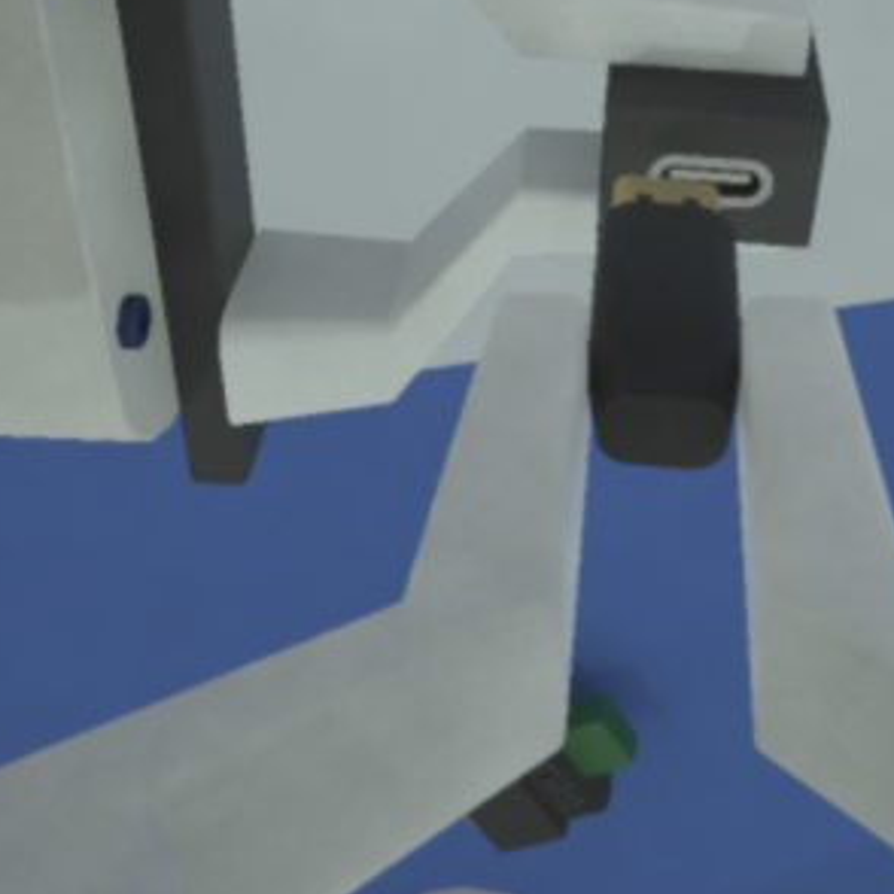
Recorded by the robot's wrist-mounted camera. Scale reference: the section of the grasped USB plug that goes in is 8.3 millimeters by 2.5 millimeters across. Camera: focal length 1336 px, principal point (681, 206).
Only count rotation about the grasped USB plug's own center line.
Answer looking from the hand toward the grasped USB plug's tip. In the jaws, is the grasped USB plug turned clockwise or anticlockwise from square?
Clockwise
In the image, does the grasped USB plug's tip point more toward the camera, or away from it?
Away
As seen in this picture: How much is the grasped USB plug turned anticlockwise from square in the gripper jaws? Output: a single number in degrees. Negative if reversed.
-6
